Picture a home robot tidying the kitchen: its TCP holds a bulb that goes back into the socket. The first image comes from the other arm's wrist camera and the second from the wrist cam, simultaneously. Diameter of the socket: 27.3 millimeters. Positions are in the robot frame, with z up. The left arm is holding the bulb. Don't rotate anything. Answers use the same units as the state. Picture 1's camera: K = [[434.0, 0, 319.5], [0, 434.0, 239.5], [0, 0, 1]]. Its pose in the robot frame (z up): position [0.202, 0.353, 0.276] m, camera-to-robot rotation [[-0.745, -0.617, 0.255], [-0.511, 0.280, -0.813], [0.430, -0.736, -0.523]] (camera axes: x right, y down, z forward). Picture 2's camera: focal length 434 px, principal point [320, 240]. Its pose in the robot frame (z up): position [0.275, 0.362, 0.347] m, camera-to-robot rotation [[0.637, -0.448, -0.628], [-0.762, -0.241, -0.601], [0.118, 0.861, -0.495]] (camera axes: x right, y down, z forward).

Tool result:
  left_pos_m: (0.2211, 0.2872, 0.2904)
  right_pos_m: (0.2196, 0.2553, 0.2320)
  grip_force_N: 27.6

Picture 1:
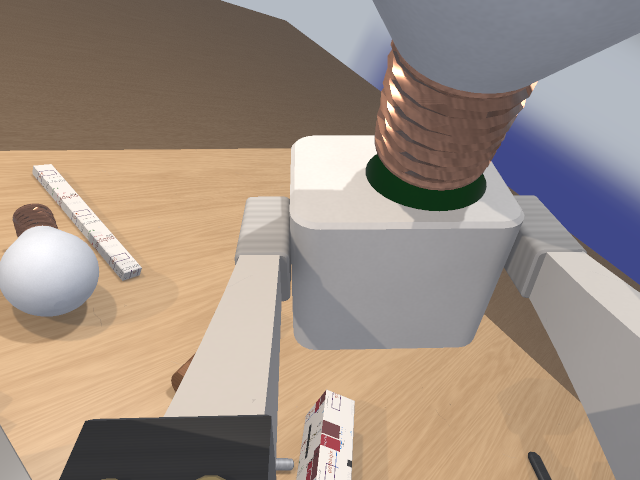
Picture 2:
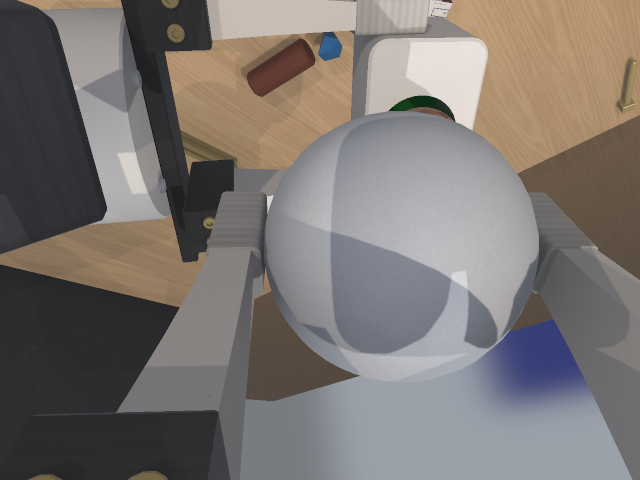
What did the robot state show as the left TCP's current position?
(0.2211, 0.2872, 0.2904)
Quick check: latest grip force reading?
27.6 N
